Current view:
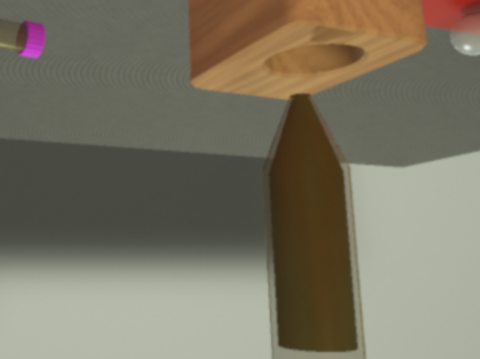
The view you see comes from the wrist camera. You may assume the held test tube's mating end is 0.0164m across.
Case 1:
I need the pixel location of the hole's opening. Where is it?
x=313, y=62

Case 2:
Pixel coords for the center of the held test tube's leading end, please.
x=300, y=95

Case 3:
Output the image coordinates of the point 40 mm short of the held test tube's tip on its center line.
x=314, y=303

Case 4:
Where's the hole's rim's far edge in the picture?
x=314, y=76

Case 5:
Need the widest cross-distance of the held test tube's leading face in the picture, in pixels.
21 px

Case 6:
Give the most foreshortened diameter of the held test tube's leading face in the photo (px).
5 px

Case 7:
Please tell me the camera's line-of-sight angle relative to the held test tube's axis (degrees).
76.0 degrees

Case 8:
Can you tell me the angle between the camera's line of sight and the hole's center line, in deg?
71.4 degrees

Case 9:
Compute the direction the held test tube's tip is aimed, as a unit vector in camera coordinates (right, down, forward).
[0.00, -0.98, 0.22]

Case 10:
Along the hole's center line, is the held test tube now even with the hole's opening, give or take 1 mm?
No

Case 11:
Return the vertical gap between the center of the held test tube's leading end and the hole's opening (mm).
9.1 mm

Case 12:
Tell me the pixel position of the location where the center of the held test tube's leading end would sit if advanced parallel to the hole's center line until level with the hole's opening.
x=296, y=52

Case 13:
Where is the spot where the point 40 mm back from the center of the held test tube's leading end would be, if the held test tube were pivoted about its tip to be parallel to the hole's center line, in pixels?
x=317, y=304

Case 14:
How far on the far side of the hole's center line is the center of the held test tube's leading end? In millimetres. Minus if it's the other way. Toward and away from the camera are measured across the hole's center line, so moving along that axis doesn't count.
-7.1

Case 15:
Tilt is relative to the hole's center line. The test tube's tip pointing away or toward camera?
toward

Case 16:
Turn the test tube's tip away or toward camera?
away
